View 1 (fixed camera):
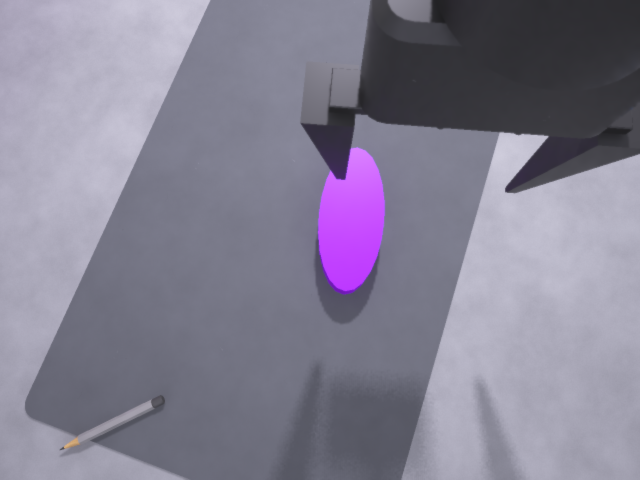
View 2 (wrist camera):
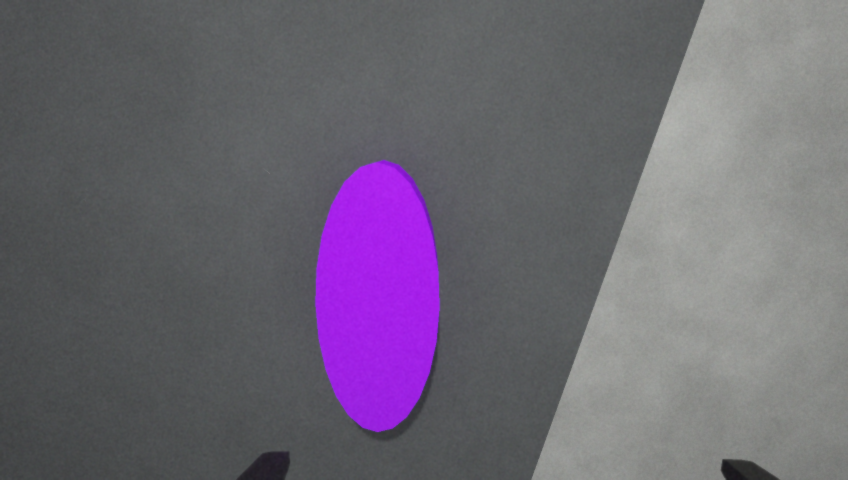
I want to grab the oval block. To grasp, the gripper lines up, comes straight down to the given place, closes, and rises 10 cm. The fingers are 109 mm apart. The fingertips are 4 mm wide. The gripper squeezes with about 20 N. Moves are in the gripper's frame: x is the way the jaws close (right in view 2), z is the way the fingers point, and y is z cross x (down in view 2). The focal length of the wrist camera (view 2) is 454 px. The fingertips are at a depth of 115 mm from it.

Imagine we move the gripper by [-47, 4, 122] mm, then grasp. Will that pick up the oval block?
Yes.
